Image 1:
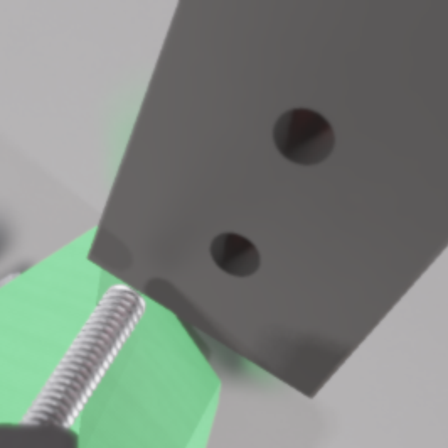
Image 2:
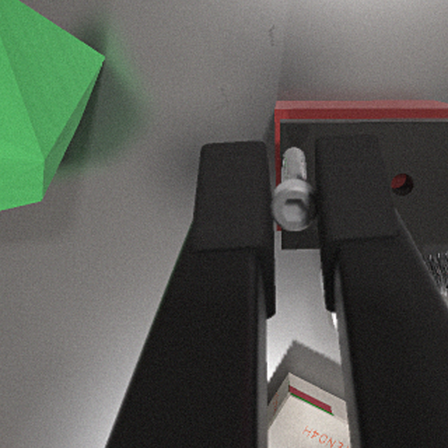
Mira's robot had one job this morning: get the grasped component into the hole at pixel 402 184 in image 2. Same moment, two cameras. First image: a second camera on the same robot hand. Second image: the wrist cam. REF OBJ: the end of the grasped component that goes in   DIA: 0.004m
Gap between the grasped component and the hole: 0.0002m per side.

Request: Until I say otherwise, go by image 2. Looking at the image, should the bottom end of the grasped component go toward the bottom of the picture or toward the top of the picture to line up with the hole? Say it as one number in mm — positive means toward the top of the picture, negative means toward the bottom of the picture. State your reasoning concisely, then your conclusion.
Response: Tip at (294,157), hole at (402,184)
Gap along the axis ≈ 3.2 mm
Pushed straight in, it lands at (293,155)
Its miss has a component of 31.7 px toward the top of the picture
Scale that way ≈ 5.19 px/mm
Offset = 31.7 / 5.19 = 6.1 mm
Final answer: -6.1
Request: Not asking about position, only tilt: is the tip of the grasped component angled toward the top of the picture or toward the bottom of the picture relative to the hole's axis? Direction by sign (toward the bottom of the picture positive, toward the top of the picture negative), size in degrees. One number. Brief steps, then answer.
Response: Tip at (294,157)
20 mm back along its center line: (294,191)
If it were straight, that would be at (296,180)
The difference has a component of 10.9 px toward the bottom of the picture
At about 6.72 px/mm, that's 10.9 / 6.72 = 1.6 mm
Its rear end leans asin(1.6 / 20) = 5° that way, so its tip points toward the top of the picture
Final answer: -5
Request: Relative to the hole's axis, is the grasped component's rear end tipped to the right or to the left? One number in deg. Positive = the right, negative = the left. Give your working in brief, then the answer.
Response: Tip at (294,157)
20 mm back along its center line: (294,191)
If it were straight, that would be at (296,180)
The difference has a component of 2.1 px to the left
At about 6.89 px/mm, that's 2.1 / 6.89 = 0.3 mm
Its rear end leans asin(0.3 / 20) = 1° that way, so its tip points to the right
Final answer: -1
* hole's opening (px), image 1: (303,137)
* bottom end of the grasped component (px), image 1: (126,300)
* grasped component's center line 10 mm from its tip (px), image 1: (74,379)
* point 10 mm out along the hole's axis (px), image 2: (414,196)
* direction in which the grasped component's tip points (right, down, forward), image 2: [-0.08, -0.23, 0.97]
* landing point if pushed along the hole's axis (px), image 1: (145,277)
